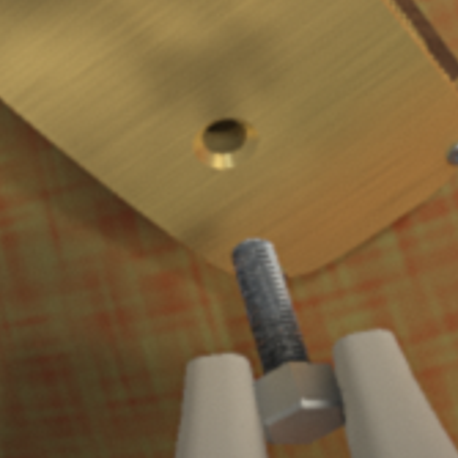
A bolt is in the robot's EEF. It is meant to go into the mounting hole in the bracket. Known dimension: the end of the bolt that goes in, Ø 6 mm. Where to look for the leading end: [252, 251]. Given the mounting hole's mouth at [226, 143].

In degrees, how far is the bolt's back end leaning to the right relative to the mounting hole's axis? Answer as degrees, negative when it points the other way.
1
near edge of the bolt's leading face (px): [248, 238]
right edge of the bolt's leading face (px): [272, 246]
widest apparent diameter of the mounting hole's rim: 46 px
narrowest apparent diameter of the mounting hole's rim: 35 px
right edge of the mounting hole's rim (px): [248, 138]
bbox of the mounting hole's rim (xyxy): [203, 125, 249, 160]
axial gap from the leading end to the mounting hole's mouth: 11 mm
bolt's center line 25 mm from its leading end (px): [298, 401]

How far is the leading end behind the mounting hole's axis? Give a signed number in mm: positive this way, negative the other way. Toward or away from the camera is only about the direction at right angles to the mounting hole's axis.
11
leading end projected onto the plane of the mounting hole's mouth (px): [238, 196]
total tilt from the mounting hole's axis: 1°
